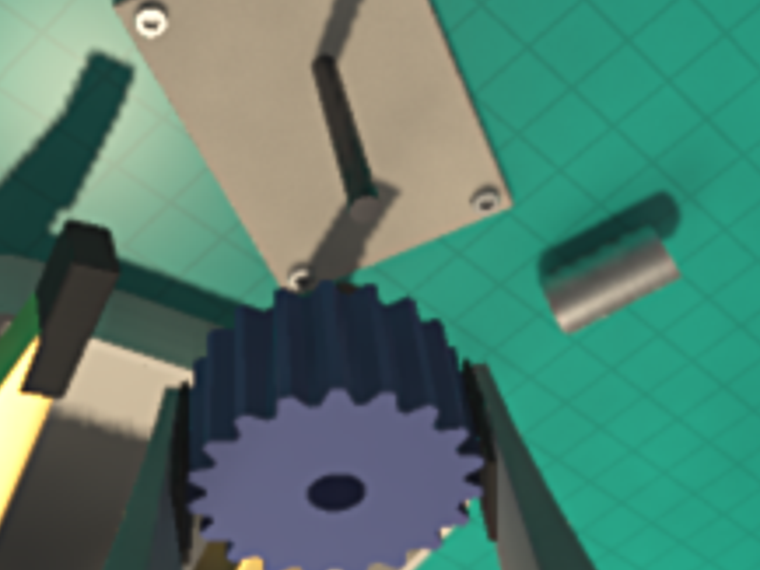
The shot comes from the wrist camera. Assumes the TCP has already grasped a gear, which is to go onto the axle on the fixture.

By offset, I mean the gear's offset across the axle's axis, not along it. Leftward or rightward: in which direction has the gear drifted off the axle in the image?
Leftward

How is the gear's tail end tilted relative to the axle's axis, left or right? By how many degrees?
5° left

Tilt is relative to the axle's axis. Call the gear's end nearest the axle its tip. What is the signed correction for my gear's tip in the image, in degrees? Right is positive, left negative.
-5°
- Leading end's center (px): [325, 379]
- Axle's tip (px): [366, 209]
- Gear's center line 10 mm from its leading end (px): [331, 440]
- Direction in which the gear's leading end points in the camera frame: [-0.05, -0.53, 0.85]
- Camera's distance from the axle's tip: 17.7 cm
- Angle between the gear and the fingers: 9°
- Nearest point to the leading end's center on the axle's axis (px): [411, 365]
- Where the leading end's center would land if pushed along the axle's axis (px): [294, 220]
